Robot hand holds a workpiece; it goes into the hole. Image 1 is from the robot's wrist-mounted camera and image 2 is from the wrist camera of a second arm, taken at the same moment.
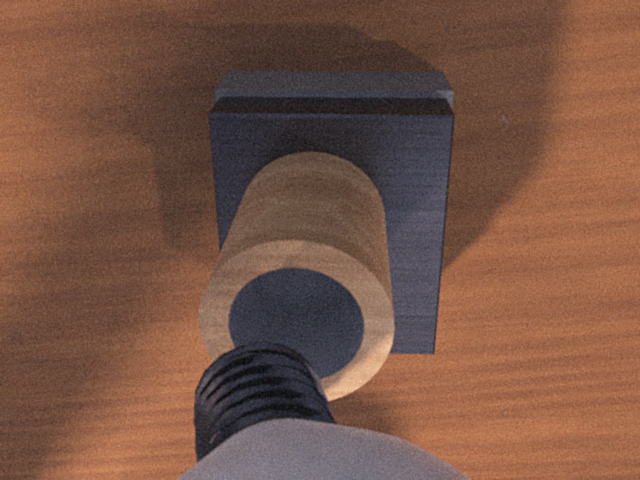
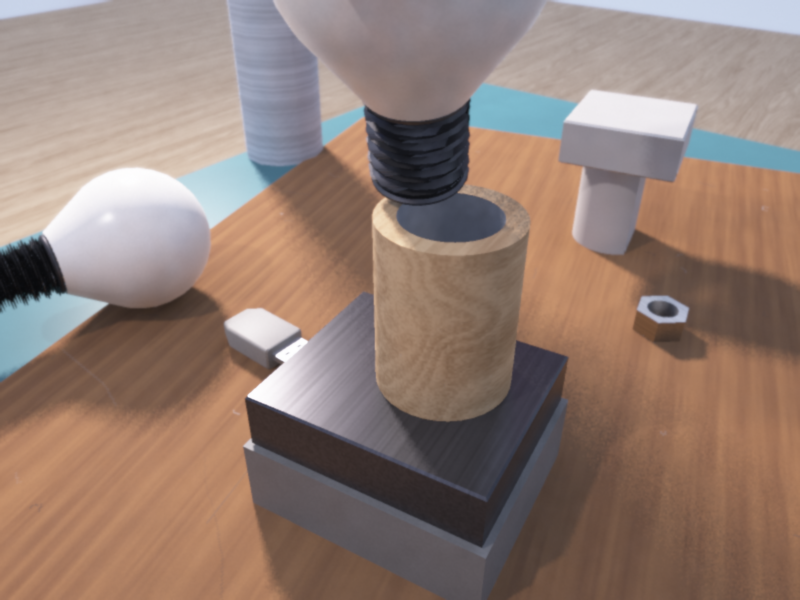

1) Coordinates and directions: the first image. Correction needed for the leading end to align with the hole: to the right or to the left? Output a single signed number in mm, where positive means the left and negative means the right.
-5.2
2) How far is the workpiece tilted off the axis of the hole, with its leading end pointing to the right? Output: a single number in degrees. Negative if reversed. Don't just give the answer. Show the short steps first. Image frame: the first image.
Leading end at (257, 395)
20 mm back along its center line: (272, 461)
If it were straight, that would be at (241, 471)
The difference has a component of 28.5 px to the right
At about 5.77 px/mm, that's 28.5 / 5.77 = 4.9 mm
Its tail end leans asin(4.9 / 20) = 14° that way, so its leading end points to the left
Answer: -14
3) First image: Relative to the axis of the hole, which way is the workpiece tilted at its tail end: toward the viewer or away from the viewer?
toward
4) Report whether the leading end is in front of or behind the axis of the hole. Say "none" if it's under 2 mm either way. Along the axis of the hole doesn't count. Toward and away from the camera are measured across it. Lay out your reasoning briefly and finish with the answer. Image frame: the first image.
The first image: leading end at (257, 395), hole at (296, 327)
The second image: leading end at (419, 175), hole at (451, 215)
Let g be the gap along the axis, d the offset away from the first image's camera, and s the offset to the right in the first image
s ≈ -5.2 mm
In the first image it looks 14.5 mm out along the axis: 0.57 g + 0.82 d + 0.03 s = 14.5
In the second image it looks 10.2 mm out along the axis: 0.89 g + 0.26 d - 0.37 s = 10.2
Solving: g = 5.1 mm, d = 14.3 mm
Answer: behind
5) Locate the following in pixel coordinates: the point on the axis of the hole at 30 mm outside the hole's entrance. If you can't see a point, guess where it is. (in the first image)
(279, 435)
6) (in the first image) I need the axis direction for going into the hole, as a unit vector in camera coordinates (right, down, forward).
[0.05, -0.43, 0.90]
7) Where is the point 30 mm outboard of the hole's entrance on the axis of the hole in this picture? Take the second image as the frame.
(457, 95)
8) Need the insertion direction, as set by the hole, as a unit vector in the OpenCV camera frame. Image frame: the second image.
[-0.01, 0.83, 0.56]
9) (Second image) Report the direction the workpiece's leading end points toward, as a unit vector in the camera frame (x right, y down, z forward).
[0.04, 0.64, 0.77]
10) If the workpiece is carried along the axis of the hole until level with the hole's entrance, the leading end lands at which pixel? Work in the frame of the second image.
(418, 193)
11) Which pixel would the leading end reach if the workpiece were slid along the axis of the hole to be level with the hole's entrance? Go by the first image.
(260, 379)
